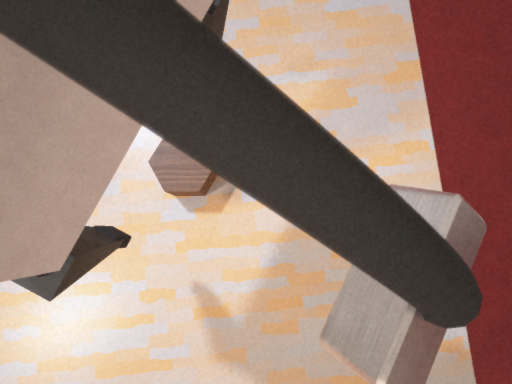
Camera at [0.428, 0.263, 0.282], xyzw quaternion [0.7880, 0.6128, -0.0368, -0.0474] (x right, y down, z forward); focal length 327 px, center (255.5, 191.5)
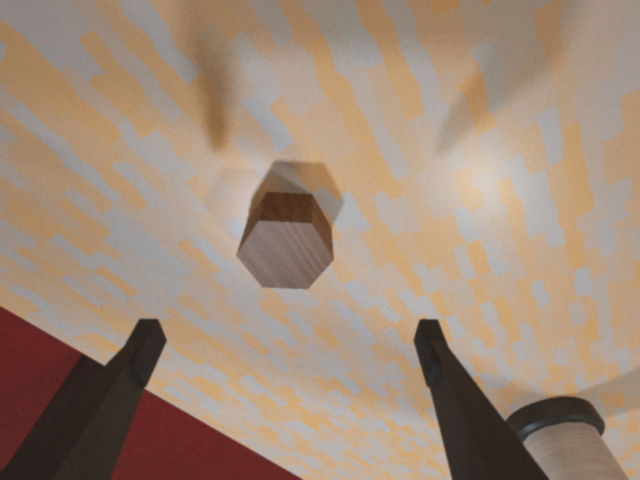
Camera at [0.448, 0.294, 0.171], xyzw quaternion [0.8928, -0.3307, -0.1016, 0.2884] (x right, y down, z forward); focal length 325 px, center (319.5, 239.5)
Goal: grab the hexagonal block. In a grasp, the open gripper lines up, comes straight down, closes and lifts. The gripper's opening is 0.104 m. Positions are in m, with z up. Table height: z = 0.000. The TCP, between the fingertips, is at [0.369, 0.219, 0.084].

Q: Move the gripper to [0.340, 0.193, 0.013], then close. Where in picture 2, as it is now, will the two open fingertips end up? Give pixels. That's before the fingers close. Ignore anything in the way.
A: [213, 281] and [371, 281]

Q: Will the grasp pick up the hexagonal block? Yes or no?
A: No
